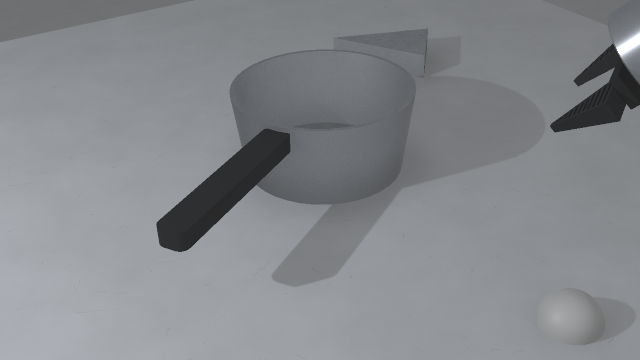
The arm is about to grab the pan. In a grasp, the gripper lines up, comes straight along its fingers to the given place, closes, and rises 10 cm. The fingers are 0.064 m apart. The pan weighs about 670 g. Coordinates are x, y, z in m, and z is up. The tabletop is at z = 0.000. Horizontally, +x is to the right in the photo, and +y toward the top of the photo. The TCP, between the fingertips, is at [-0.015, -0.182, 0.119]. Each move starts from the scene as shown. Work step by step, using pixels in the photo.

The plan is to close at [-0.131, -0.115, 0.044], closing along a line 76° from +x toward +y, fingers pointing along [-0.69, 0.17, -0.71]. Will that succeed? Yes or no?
Open fingertips: [362, 180] and [378, 137]
Their height above the table: 0.044 m
Way in: a finger hits the pan at [403, 112].
Answer: No

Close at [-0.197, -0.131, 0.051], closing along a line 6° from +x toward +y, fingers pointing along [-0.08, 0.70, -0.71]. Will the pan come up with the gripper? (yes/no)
Open fingertips: [236, 165] and [324, 158]
Their height above the table: 0.051 m
Way in: a finger hits the pan at [235, 160].
Answer: no
